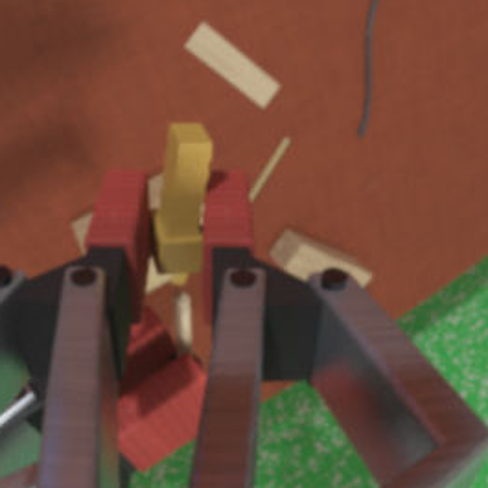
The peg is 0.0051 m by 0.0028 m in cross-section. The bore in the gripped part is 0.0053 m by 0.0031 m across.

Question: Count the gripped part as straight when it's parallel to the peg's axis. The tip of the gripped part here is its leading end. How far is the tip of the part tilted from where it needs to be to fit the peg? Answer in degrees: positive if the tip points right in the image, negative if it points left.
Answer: -9°
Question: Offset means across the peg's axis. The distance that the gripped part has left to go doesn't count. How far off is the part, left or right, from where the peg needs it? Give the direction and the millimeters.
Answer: 1 mm left
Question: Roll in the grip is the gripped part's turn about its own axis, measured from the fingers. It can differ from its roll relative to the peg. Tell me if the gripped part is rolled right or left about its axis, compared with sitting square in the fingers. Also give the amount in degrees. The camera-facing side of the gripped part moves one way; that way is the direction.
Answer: Right, 17°
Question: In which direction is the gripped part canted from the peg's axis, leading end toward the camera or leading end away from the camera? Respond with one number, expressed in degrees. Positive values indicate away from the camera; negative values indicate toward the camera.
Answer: 1
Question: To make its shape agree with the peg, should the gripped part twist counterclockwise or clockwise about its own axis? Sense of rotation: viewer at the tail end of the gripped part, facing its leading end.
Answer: Counterclockwise
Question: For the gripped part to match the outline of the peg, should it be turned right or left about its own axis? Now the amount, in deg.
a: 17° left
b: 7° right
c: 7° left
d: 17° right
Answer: d
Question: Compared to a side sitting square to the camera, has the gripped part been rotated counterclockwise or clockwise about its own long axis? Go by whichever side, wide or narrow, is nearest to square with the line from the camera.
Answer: Counterclockwise
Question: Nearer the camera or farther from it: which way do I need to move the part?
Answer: Nearer the camera.
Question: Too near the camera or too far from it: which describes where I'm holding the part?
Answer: Too far from it.
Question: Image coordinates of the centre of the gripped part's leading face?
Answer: (173, 255)
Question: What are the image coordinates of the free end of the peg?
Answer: (181, 296)
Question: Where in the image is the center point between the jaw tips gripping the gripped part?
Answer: (177, 210)
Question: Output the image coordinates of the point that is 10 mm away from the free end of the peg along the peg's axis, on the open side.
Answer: (179, 264)
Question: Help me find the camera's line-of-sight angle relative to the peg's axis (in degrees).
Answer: 47°
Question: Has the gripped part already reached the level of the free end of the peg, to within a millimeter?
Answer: No
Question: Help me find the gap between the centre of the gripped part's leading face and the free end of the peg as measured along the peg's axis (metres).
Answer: 0.011 m
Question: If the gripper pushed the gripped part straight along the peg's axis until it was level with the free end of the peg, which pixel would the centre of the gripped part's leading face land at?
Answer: (176, 290)
